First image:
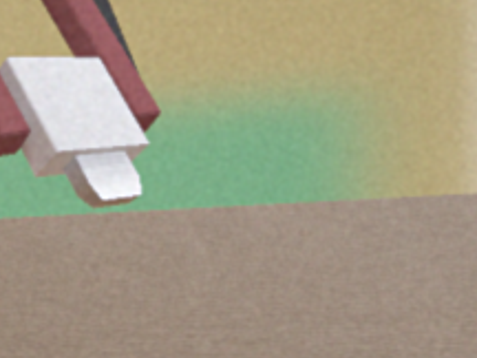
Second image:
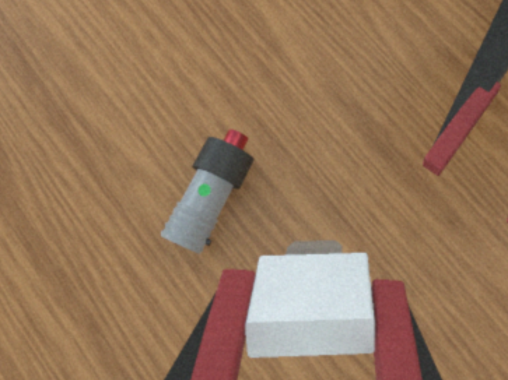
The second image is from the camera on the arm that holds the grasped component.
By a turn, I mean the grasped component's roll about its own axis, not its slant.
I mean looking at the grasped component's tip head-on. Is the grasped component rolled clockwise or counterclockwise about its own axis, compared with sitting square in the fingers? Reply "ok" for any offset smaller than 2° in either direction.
clockwise
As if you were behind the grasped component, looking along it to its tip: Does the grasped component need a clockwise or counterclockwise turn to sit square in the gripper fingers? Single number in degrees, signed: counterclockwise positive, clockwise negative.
-7
